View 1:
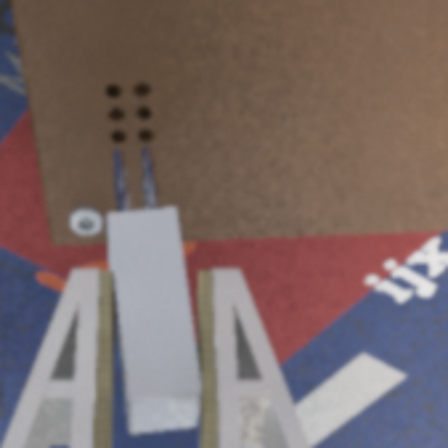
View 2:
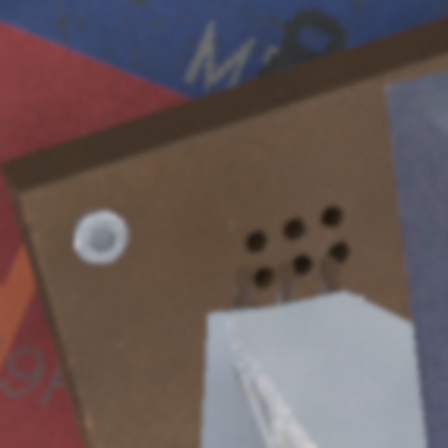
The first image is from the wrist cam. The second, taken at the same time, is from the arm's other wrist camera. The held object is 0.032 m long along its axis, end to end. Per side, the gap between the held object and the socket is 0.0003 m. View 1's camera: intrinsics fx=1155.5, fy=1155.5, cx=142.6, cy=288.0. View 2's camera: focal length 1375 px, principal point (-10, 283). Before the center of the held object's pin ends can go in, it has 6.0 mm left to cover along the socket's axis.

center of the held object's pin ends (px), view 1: (132, 166)
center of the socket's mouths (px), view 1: (130, 115)
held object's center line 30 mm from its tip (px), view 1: (161, 395)
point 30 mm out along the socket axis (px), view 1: (123, 284)
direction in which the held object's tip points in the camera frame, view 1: [-0.11, -0.90, 0.41]
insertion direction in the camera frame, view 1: [0.02, -0.71, 0.71]
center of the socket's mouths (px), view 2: (299, 248)
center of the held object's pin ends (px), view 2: (288, 285)
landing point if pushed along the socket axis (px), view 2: (263, 262)
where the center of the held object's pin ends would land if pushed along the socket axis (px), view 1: (133, 136)
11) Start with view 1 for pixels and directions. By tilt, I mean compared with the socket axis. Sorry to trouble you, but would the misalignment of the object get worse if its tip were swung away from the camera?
No
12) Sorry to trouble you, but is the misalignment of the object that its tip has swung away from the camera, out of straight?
No
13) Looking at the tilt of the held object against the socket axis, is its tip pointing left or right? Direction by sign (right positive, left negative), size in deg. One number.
-8
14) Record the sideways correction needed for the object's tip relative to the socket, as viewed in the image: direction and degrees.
Right, 8°
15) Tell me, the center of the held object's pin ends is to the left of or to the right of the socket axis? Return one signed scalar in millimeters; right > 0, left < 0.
1
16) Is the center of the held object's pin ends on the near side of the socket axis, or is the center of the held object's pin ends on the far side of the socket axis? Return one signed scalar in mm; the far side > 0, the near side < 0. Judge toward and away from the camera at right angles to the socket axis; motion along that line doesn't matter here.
3
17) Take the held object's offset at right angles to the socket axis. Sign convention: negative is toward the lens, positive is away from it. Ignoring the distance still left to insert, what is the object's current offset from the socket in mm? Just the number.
3
